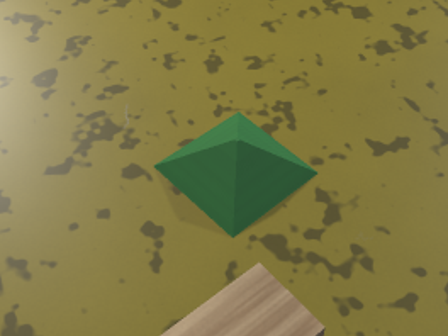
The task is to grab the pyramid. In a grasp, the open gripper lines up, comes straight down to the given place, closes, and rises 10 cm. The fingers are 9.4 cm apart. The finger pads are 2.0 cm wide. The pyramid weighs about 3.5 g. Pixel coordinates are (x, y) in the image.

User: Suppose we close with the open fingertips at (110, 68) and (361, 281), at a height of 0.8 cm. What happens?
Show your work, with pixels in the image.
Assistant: Way in: clear.
The fingers overlap it by 0.4 cm from their tips.
They meet a corner or a slope.
That's too steep for friction to hold.
Answer: It slips out of the fingers as they lift.
